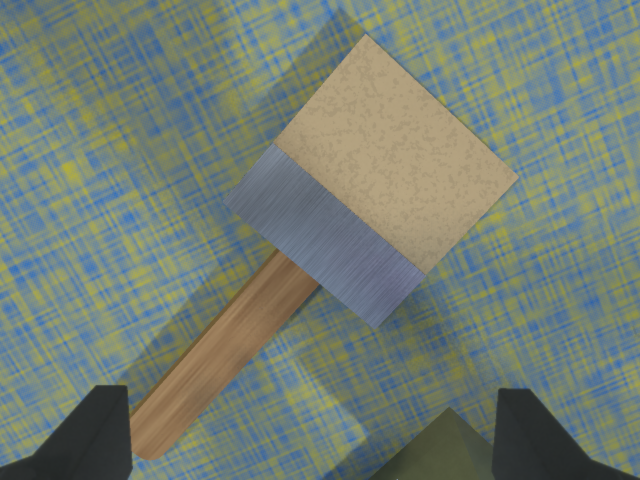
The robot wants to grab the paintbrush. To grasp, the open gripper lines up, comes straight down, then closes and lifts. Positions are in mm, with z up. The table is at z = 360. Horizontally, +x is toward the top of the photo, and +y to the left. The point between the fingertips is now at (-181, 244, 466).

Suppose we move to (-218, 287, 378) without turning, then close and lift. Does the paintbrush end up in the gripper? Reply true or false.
false

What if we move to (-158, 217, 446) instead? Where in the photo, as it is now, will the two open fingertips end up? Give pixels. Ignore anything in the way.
(267, 286) and (595, 289)

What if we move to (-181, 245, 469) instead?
(117, 437) and (491, 439)
